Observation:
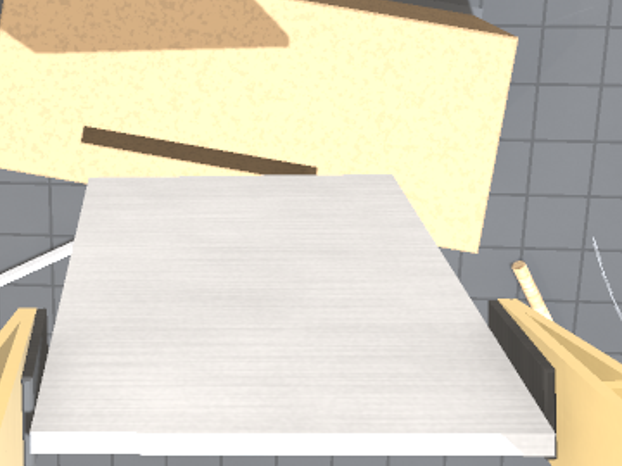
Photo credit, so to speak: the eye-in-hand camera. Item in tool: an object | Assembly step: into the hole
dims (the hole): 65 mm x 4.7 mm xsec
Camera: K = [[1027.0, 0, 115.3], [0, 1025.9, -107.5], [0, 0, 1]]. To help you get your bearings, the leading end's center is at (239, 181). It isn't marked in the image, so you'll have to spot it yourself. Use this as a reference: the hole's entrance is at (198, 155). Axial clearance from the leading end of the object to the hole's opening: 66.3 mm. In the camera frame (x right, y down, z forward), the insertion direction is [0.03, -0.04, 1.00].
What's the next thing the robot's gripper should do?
Turn the object 11.3 degrees clockwise, as seen from its tail end. Move the object 8.1 mm left and 12.7 mm away from the camera. Then guide it straight in.
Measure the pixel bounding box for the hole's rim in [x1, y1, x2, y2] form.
[80, 126, 317, 184]
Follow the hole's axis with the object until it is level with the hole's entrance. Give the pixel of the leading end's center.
(218, 104)
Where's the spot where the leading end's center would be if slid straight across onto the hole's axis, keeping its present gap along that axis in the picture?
(214, 248)
